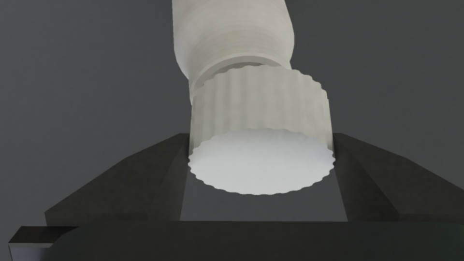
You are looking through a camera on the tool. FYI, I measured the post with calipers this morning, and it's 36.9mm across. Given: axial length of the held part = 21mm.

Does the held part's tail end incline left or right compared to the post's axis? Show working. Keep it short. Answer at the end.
Leading end at [259, 108]
20 mm back along its center line: [260, 163]
If it were straight, that would be at [269, 157]
The difference has a component of 9.8 px left
At about 3.37 px/mm, that's 9.8 / 3.37 = 2.9 mm
Its tail end leans asin(2.9 / 20) = 8° that way, so its leading end points right
Final answer: Left
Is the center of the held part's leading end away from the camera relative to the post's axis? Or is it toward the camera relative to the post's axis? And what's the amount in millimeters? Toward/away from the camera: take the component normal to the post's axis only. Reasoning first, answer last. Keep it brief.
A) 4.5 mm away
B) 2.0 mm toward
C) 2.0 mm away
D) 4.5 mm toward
Leading end at [259, 108], post at [243, 95]
Gap along the axis ≈ 11.4 mm
Pushed straight on, it lands at [254, 83]
Its miss has a component of 9.3 px toward the camera
Scale that way ≈ 2.07 px/mm
Offset = 9.3 / 2.07 = 4.5 mm
Final answer: D
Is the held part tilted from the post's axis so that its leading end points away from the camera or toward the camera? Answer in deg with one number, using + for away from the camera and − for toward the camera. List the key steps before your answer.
Leading end at [259, 108]
20 mm back along its center line: [260, 163]
If it were straight, that would be at [269, 157]
The difference has a component of 5.6 px away from the camera
At about 1.99 px/mm, that's 5.6 / 1.99 = 2.8 mm
Its tail end leans asin(2.8 / 20) = 8° that way, so its leading end points toward the camera
Final answer: -8
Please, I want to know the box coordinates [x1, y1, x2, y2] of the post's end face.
[192, 56, 293, 128]
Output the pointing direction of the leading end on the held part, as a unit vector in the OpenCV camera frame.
[0.01, -0.85, 0.52]
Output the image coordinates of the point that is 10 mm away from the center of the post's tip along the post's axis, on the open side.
[246, 116]
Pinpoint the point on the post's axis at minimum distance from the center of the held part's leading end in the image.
[247, 119]
